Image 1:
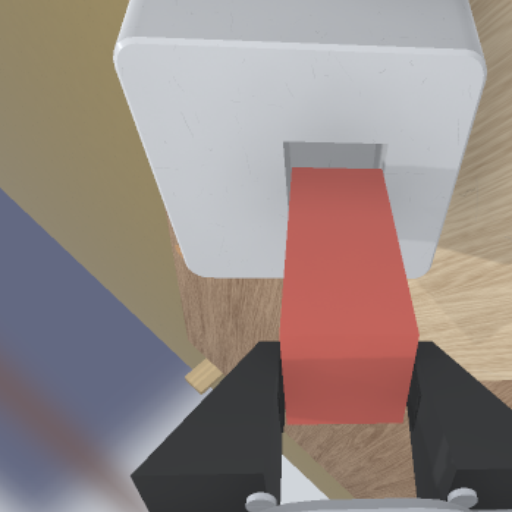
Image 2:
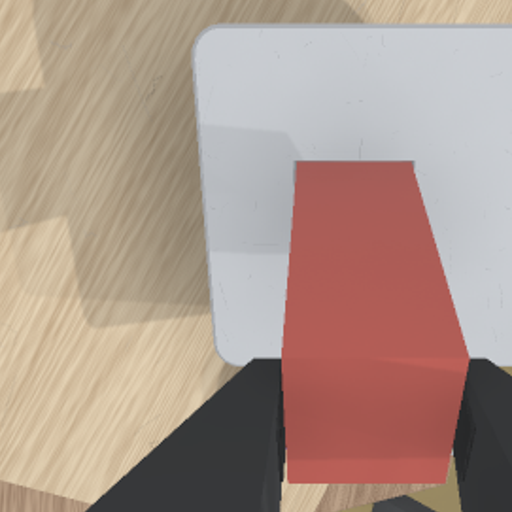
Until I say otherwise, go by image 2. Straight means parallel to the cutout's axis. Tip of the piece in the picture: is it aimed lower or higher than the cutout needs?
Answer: higher
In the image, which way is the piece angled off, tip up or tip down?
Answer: Tip up
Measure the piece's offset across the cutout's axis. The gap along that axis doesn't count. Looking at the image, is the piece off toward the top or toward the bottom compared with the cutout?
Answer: It's off toward the top of the image.
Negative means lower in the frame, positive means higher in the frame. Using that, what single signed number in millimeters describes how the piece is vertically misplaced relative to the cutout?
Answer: +3.7 mm
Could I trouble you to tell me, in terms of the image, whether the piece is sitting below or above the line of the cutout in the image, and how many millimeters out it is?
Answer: Above, 3.7 mm
